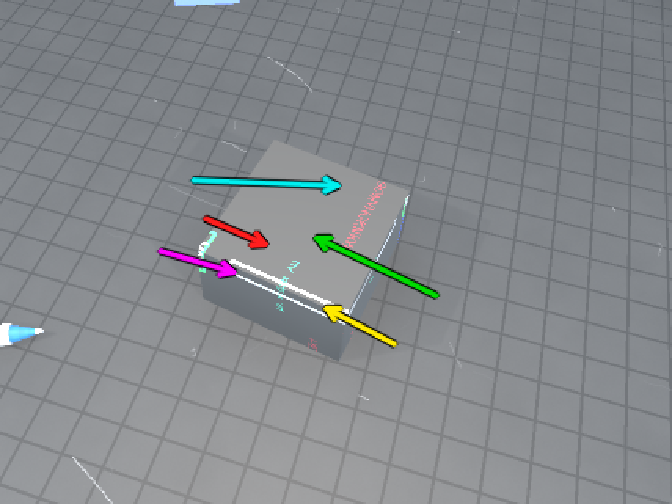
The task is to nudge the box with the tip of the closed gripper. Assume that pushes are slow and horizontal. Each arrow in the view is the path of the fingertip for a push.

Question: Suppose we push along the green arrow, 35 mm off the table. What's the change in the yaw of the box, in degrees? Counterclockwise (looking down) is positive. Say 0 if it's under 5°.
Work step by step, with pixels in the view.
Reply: The push goes from (436, 295) to (316, 238).
In the view, it goes mostly left.
The center of mass is at (305, 245). Projected to the push's height, it's at (306, 232).
The push's line passes through the center of mass.
Pushing left, through the center of mass, slides it with almost no turn.
Answer: 0
